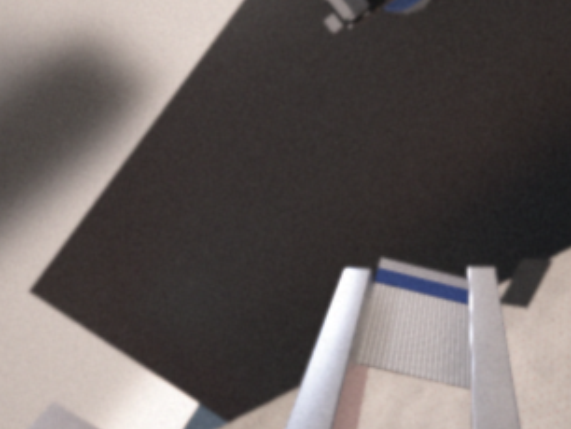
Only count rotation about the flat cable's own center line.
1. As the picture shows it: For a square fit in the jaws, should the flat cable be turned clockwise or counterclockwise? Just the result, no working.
Counterclockwise
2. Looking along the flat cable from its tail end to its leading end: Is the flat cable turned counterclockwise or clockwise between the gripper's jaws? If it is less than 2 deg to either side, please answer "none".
Clockwise
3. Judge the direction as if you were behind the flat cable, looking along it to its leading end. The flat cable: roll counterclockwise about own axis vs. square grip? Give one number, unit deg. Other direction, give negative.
-17.9
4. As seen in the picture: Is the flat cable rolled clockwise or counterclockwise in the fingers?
Clockwise
